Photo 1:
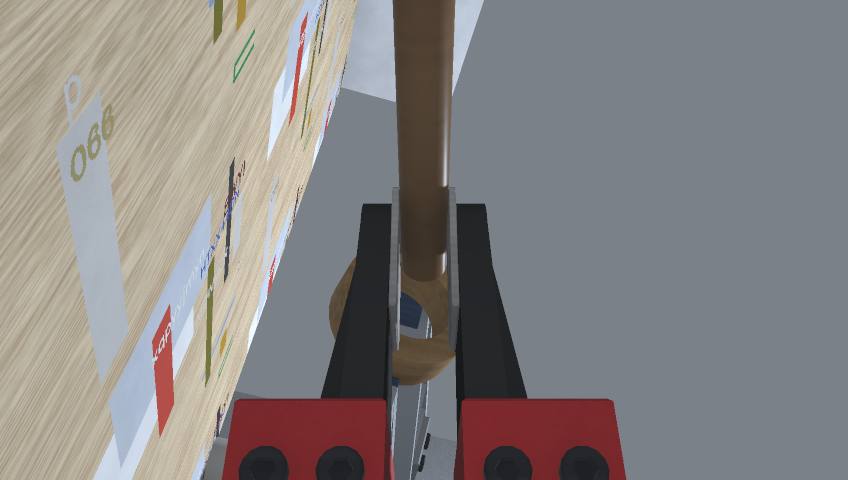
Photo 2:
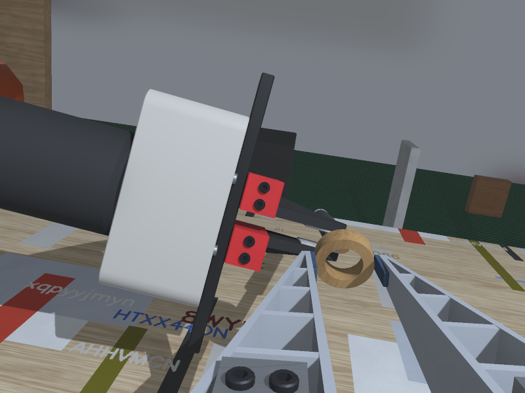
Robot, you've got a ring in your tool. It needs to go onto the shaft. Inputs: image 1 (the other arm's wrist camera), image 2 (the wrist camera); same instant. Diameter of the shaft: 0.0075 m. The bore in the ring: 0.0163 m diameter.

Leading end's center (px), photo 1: [411, 299]
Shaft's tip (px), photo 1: [424, 264]
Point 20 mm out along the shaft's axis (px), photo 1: [424, 332]
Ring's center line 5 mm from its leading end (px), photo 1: [400, 313]
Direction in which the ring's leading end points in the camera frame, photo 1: [0.42, -0.59, -0.69]
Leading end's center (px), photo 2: [343, 253]
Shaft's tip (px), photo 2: [342, 245]
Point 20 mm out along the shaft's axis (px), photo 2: [348, 252]
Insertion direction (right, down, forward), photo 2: [0.06, -0.04, 1.00]
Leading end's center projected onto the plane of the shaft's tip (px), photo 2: [340, 249]
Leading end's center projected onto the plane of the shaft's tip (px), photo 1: [411, 265]

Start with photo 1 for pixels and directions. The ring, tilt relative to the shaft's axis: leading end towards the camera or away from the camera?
Towards

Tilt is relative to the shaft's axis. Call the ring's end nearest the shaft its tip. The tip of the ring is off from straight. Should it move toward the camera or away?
away

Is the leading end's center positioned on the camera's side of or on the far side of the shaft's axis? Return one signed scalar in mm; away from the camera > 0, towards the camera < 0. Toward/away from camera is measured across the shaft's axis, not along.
-0.1
